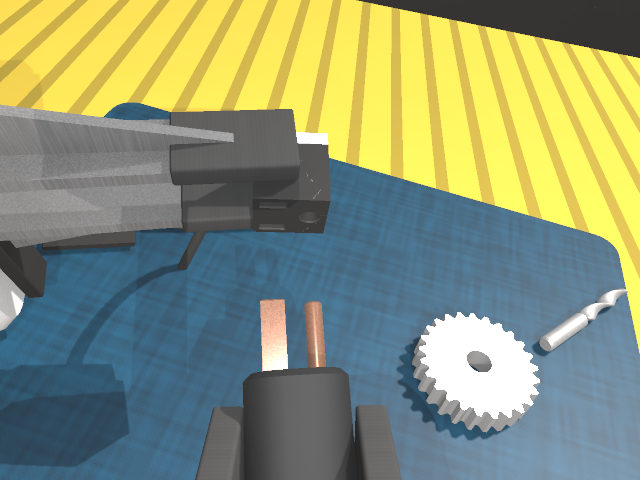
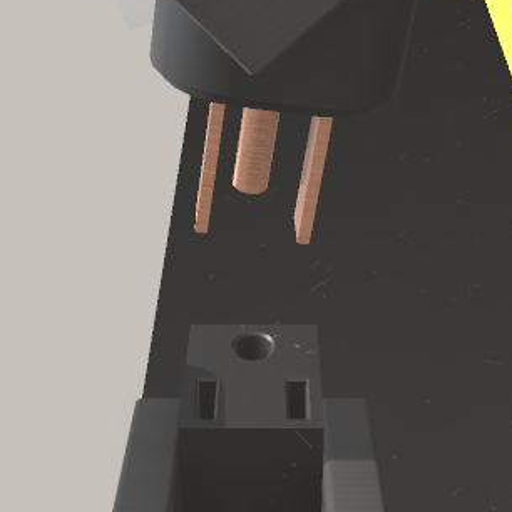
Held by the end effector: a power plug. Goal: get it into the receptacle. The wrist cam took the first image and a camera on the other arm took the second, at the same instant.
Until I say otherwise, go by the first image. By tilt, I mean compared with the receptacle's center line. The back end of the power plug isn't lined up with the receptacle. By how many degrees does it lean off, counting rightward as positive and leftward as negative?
+3°

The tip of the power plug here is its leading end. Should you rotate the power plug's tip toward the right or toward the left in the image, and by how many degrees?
Toward the right, 3°

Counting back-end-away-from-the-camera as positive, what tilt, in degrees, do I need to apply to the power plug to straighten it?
-9 degrees

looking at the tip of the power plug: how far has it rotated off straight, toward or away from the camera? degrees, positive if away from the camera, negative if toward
-9°

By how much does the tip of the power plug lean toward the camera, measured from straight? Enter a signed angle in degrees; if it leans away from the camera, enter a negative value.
9°
